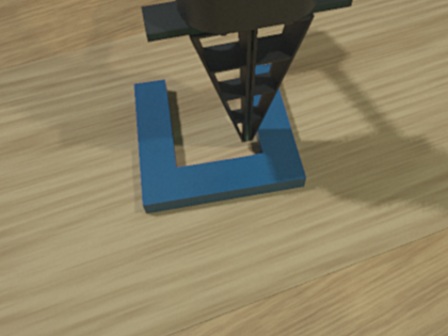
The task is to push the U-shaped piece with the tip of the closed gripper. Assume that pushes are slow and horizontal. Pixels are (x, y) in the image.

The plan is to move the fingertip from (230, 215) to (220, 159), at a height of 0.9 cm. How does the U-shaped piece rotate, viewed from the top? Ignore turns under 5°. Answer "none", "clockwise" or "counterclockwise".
none

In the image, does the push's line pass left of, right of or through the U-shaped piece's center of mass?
Through it

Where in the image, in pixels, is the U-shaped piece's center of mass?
(216, 142)
